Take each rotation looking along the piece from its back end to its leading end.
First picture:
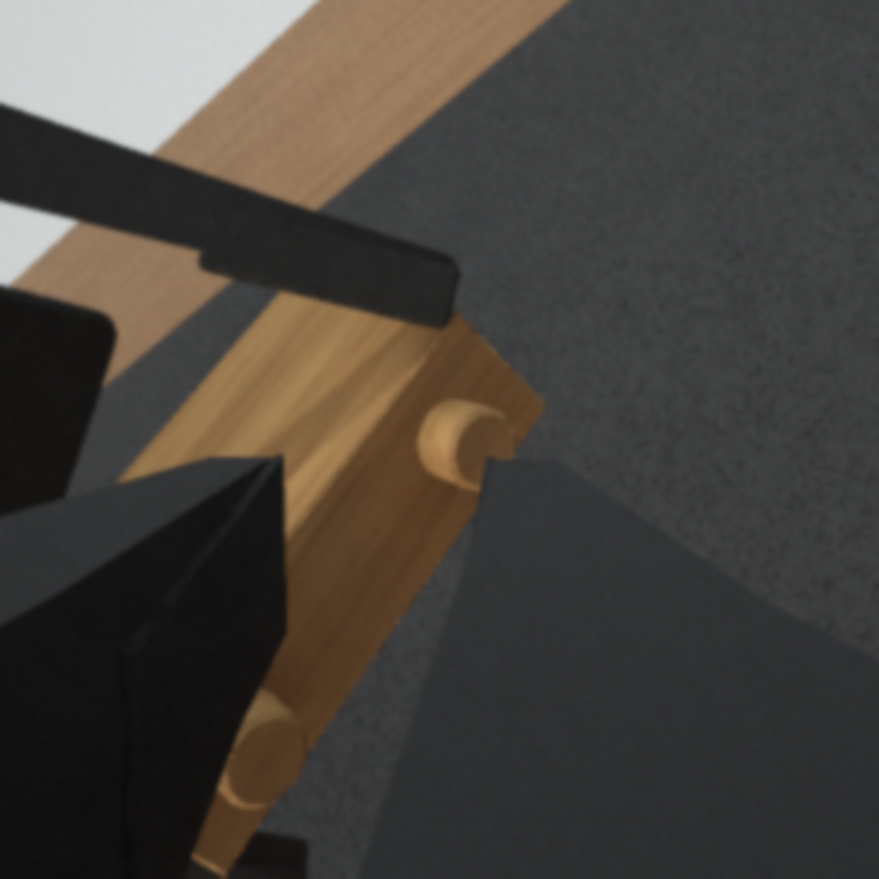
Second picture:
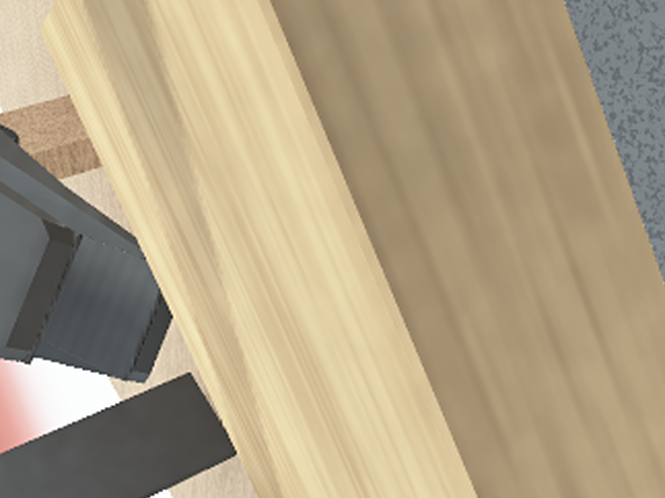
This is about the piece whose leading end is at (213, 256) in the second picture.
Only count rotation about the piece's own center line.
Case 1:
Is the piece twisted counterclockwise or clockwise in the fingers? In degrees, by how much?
Counterclockwise, 27 deg

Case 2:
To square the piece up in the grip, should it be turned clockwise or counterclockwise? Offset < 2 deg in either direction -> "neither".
Clockwise
